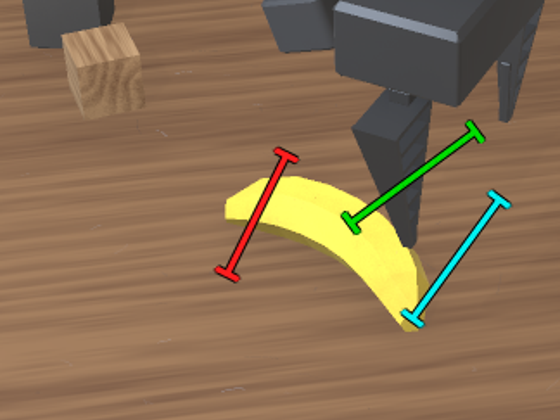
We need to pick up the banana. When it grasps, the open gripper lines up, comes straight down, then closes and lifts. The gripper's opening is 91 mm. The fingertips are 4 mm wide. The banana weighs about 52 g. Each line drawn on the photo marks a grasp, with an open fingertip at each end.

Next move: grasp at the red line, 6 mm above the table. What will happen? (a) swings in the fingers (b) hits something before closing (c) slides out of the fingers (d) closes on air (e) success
e
